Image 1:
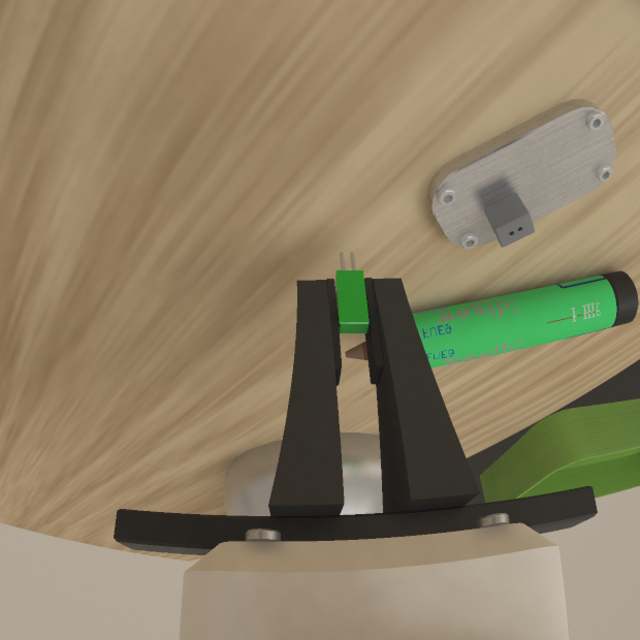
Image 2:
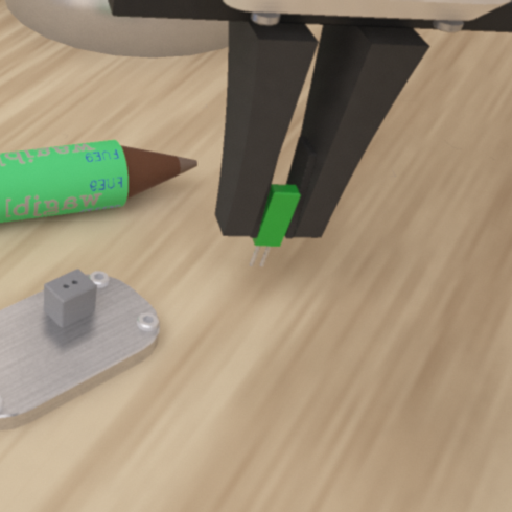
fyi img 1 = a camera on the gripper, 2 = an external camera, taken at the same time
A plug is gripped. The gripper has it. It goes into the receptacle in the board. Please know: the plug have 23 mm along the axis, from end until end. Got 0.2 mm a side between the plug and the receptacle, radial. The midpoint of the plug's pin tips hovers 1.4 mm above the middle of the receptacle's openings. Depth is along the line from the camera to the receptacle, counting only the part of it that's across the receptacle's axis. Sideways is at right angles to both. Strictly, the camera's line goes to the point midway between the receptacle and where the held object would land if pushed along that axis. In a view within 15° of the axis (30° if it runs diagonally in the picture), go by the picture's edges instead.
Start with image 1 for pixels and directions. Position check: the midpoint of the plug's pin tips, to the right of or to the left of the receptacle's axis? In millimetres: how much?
Left, 41 mm
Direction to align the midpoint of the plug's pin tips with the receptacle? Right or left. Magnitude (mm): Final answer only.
Right, 41 mm
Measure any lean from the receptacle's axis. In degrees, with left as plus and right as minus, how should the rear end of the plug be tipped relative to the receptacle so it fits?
-3°
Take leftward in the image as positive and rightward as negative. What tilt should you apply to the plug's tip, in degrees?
3°
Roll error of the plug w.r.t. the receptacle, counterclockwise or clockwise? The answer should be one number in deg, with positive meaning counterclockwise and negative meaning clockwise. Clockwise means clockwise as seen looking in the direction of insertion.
-32
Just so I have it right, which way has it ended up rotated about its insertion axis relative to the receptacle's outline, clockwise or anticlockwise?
Clockwise
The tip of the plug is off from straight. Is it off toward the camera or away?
away
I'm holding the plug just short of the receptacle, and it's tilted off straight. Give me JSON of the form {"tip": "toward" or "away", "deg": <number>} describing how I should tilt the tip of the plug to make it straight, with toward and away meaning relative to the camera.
{"tip": "toward", "deg": 5}
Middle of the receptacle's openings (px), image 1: [516, 231]
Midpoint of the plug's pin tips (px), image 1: [346, 253]
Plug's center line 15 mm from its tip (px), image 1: [351, 299]
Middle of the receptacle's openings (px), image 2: [70, 283]
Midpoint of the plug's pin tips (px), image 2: [256, 265]
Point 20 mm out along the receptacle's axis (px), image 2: [74, 215]
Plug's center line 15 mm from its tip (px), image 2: [274, 216]
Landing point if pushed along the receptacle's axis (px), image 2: [255, 269]
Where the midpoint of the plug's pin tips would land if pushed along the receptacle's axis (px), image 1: [346, 249]
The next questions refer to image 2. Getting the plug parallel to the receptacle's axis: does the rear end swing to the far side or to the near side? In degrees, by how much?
Far side, 1°
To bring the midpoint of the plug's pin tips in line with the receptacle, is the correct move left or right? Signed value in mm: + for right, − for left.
-42
